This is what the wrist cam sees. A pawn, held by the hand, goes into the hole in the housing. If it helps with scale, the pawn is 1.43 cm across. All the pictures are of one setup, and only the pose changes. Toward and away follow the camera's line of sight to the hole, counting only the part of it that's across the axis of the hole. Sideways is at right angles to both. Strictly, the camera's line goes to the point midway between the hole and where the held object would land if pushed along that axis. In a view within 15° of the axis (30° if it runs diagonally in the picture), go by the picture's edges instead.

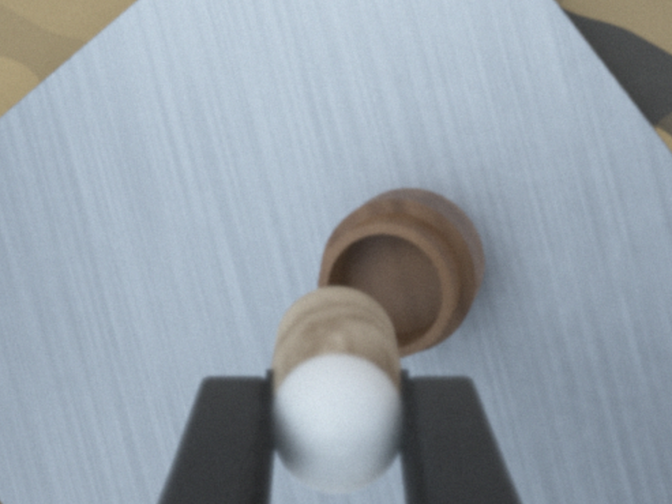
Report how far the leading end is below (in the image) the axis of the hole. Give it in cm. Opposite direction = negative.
0.17
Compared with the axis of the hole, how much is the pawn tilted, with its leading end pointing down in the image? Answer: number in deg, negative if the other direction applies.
-0.3
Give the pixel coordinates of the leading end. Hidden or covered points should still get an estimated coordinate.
x=335, y=344
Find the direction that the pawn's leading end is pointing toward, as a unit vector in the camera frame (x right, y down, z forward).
[0.00, -0.10, 1.00]

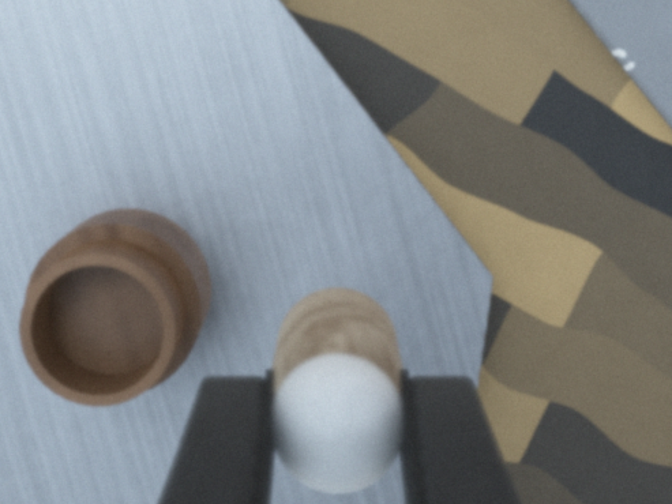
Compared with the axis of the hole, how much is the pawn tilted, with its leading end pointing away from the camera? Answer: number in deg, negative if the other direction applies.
0.1
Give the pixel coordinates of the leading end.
x=337, y=345
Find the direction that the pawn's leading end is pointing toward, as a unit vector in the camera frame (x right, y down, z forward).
[0.01, -0.09, 1.00]

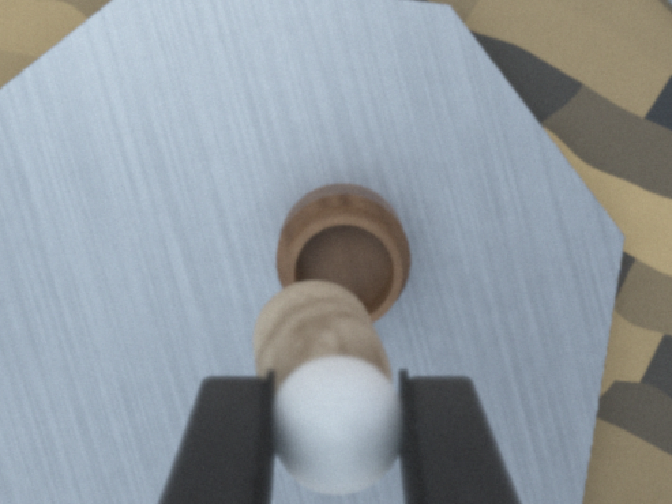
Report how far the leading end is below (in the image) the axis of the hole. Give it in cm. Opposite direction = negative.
-0.32
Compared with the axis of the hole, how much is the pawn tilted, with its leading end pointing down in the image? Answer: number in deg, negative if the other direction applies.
-1.4
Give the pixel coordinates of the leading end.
x=312, y=337
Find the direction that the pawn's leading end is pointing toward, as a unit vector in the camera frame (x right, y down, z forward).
[-0.10, -0.13, 0.99]

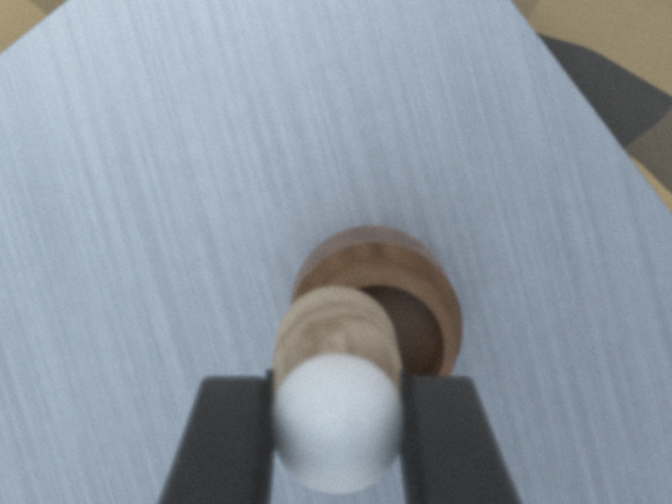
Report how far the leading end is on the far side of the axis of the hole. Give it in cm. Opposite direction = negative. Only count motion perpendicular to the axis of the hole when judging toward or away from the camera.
-0.20
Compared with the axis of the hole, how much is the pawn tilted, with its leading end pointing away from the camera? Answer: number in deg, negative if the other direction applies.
0.0
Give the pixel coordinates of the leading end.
x=335, y=344
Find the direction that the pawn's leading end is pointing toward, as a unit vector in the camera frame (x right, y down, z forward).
[0.00, -0.10, 1.00]

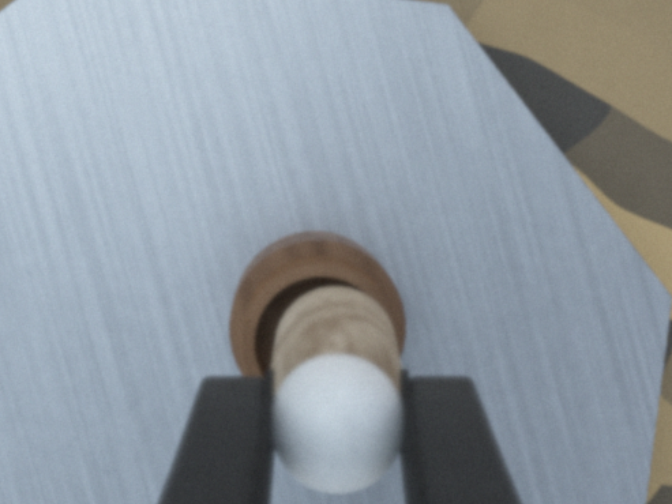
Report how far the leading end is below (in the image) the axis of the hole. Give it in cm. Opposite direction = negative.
-0.01
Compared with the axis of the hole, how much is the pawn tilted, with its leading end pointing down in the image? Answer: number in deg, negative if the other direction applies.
-4.9
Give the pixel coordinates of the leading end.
x=335, y=344
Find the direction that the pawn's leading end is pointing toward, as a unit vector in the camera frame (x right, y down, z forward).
[0.00, -0.10, 1.00]

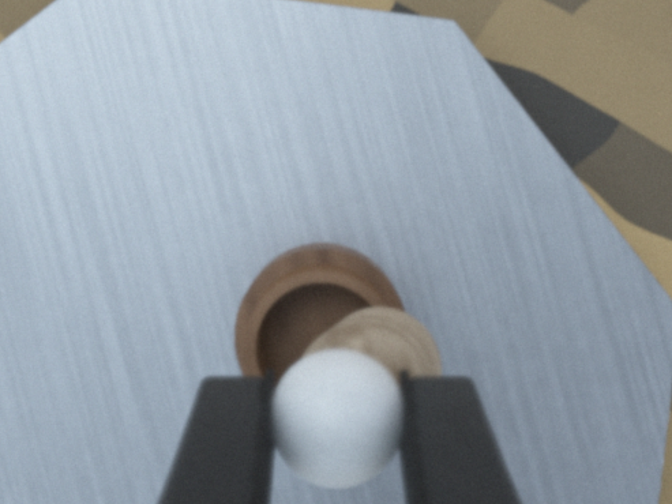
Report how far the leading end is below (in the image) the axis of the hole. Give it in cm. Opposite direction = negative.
0.16
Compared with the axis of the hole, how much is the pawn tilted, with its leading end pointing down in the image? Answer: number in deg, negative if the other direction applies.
-0.6
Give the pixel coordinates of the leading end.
x=382, y=366
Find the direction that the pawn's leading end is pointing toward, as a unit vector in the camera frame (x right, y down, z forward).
[0.21, 0.02, 0.98]

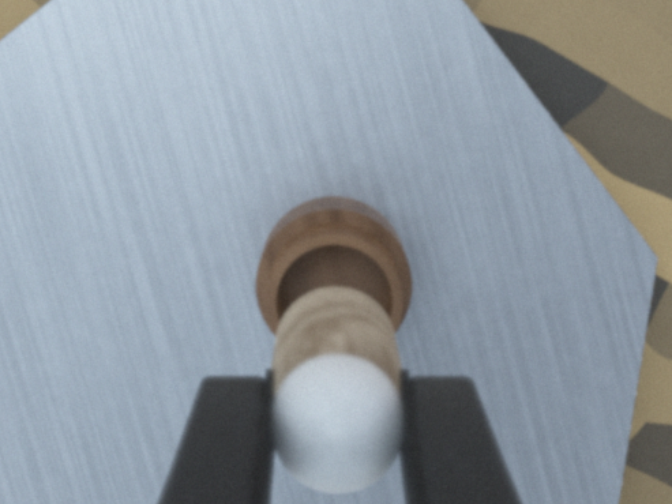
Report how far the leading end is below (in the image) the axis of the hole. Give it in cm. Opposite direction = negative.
0.00
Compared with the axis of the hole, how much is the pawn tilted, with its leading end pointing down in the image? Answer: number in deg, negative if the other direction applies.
0.0
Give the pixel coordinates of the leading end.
x=335, y=344
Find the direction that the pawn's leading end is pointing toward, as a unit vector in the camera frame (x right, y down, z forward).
[0.00, -0.10, 1.00]

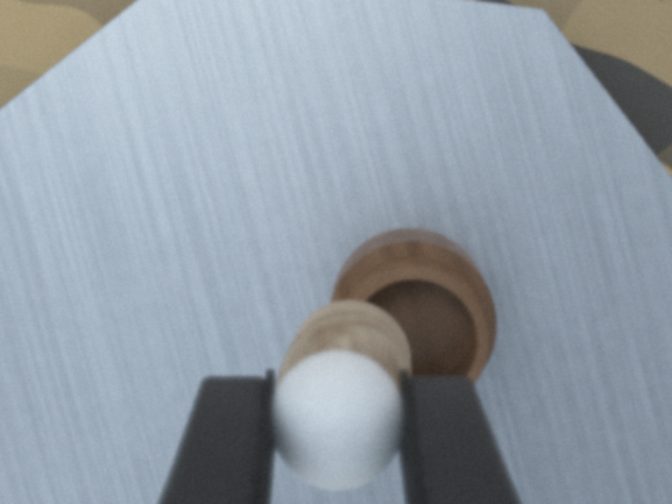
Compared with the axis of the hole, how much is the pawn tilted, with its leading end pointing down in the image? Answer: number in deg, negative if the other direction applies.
2.5
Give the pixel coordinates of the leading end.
x=350, y=359
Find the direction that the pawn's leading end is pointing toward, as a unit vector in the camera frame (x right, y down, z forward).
[0.07, -0.02, 1.00]
